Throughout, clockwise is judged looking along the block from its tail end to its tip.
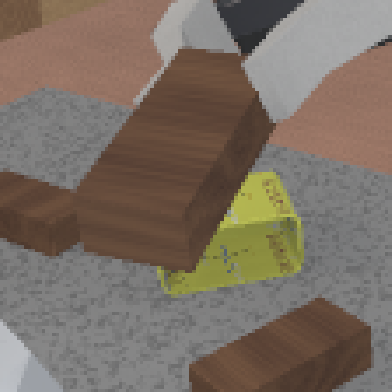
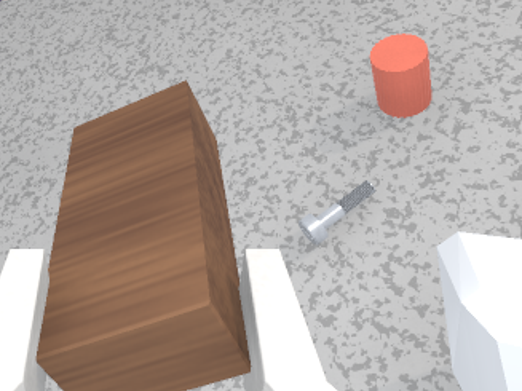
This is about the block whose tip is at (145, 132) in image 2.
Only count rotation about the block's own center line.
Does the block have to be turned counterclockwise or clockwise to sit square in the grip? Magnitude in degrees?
26° clockwise
